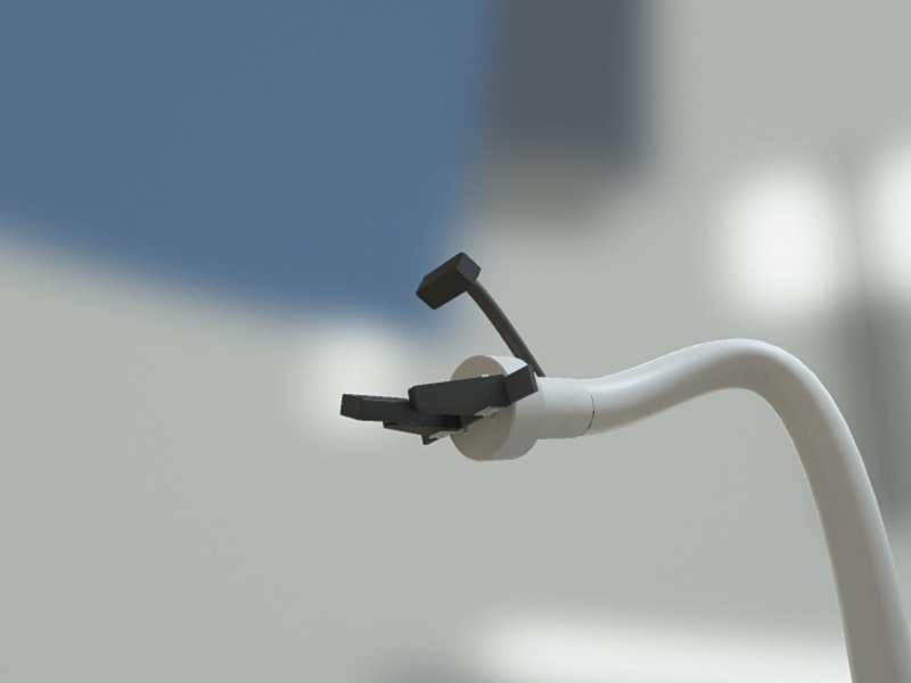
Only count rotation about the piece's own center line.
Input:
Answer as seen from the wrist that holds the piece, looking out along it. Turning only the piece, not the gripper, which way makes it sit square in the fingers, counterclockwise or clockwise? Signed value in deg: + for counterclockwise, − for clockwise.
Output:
-27

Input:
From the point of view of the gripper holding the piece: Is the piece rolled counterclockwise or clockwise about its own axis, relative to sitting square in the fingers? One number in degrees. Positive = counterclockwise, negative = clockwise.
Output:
27

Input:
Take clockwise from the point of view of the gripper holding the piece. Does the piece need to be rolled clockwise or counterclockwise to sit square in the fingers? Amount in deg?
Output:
27 degrees clockwise
